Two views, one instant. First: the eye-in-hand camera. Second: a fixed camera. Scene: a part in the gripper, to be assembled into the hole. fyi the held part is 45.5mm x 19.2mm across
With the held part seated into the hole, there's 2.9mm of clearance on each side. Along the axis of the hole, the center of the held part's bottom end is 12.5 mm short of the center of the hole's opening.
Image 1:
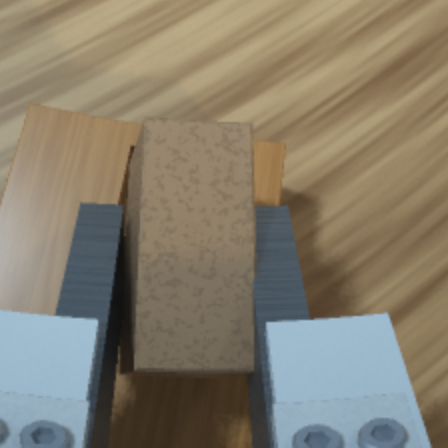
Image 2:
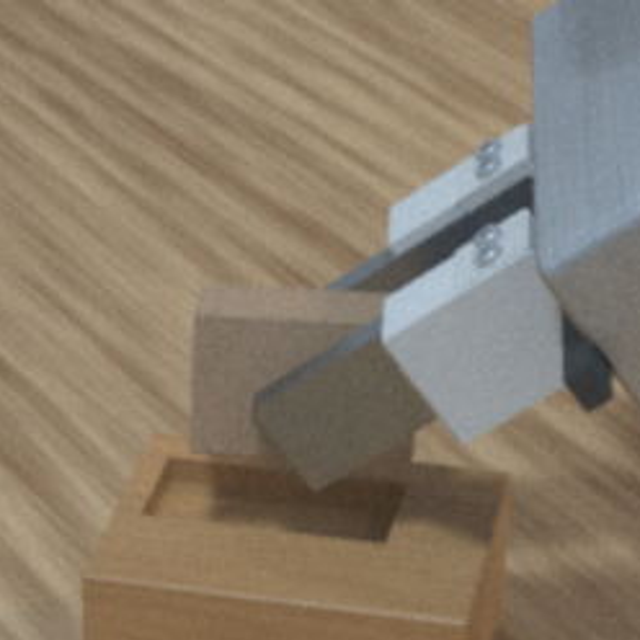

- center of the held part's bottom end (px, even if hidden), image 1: (172, 270)
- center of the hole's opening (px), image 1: (165, 256)
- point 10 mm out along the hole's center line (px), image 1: (164, 247)
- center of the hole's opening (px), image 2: (274, 499)
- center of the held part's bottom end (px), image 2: (302, 444)
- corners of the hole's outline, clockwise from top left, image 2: (168, 456), (406, 484), (385, 544), (140, 514)
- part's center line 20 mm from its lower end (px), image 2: (307, 352)
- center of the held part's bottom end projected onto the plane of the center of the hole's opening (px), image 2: (301, 496)
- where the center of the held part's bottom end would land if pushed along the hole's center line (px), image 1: (173, 280)
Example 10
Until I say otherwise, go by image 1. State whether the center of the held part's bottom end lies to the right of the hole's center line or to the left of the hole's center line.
right
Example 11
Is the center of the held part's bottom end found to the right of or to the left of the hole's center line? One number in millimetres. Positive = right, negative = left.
1.7
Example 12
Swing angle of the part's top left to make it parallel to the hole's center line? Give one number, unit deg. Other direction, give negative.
9
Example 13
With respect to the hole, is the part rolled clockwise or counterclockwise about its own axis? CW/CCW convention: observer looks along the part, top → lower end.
counterclockwise
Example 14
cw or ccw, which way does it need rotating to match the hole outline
cw
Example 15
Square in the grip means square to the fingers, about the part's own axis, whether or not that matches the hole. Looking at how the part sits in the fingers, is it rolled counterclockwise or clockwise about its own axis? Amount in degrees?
0°
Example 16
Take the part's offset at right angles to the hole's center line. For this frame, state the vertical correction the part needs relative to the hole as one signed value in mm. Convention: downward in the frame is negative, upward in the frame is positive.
+5.4 mm
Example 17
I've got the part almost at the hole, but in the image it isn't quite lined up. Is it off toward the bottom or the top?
bottom
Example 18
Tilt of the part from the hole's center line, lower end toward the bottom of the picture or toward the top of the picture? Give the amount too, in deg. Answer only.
1° up
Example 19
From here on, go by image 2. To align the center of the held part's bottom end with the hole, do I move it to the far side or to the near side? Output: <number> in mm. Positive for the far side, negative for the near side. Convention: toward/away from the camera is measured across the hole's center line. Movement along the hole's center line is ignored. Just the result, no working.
-1.5
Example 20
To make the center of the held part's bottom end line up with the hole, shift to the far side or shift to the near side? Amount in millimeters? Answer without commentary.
1.5 mm to the near side
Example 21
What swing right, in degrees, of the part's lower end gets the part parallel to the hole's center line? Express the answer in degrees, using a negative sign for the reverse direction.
1
